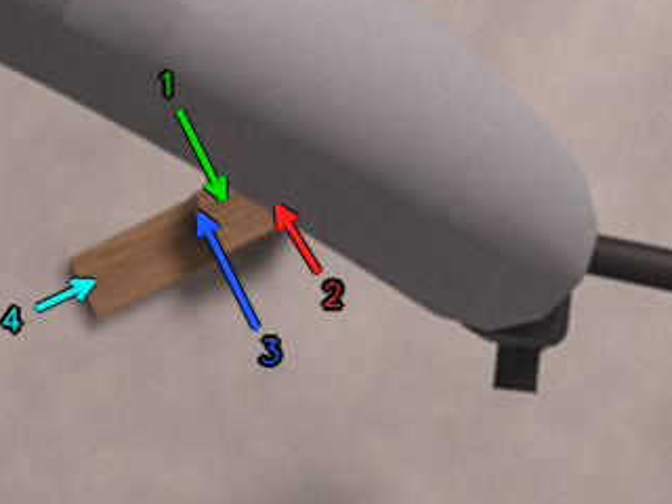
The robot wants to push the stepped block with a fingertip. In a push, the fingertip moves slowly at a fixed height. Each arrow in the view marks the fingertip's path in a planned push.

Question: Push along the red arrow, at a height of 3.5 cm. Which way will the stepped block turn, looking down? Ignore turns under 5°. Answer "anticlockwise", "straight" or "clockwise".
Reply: anticlockwise
